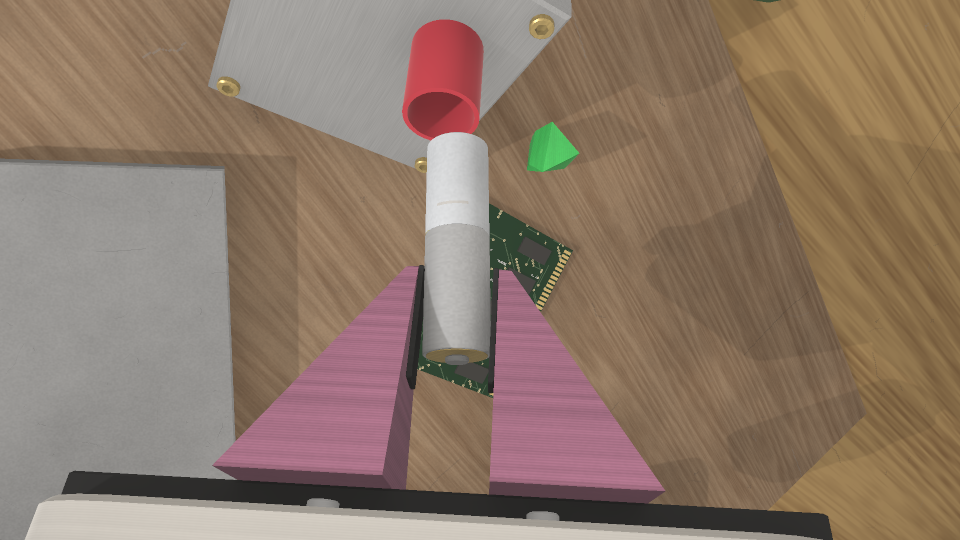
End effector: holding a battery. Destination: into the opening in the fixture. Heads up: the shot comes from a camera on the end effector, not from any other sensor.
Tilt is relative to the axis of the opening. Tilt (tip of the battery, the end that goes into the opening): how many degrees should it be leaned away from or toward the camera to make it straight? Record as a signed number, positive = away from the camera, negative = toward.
7°

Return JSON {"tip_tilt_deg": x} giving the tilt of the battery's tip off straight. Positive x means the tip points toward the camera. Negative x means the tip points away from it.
{"tip_tilt_deg": 7}

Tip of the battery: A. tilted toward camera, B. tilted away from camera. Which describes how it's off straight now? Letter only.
A

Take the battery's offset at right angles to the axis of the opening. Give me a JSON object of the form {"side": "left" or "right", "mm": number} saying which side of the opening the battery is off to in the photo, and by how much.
{"side": "right", "mm": 5}

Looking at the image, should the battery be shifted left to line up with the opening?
Yes

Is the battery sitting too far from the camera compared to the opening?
No

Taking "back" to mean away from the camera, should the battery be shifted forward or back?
back

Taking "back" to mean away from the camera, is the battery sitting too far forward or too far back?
too far forward

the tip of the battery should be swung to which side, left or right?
right
